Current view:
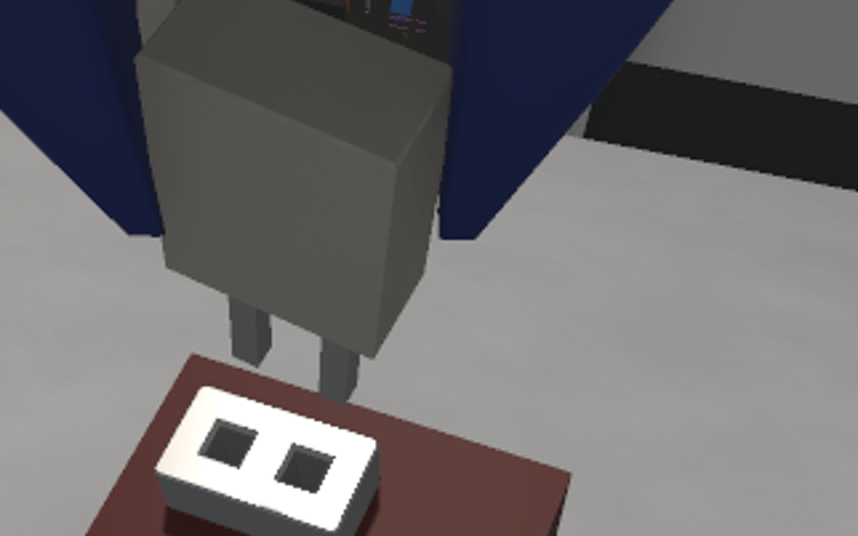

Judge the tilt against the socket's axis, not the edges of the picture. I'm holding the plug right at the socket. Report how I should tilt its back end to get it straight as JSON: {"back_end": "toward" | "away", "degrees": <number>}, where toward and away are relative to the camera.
{"back_end": "away", "degrees": 4}

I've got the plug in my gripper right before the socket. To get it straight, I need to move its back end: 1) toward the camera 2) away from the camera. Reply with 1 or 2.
2

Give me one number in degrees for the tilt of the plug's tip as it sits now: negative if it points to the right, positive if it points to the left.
+6°

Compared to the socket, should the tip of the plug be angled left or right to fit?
Right.

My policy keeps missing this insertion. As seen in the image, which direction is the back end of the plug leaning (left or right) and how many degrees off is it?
Right, 6 degrees

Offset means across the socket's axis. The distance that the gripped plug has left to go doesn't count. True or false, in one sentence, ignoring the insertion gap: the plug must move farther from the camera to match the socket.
True, it must move farther from the camera.

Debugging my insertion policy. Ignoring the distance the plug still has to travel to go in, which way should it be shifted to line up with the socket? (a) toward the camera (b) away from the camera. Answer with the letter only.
b

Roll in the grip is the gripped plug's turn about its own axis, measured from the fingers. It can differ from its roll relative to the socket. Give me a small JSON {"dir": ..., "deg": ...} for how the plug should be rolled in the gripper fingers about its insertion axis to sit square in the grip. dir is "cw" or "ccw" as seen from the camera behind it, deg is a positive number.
{"dir": "ccw", "deg": 25}

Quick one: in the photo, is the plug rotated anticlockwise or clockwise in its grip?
It's rotated clockwise in its grip.

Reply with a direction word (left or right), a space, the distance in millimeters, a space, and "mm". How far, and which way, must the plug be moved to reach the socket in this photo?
left 6 mm

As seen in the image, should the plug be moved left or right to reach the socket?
Left

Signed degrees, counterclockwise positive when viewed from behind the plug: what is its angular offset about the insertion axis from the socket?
-3

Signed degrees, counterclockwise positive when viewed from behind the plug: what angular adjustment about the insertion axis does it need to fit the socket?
+3
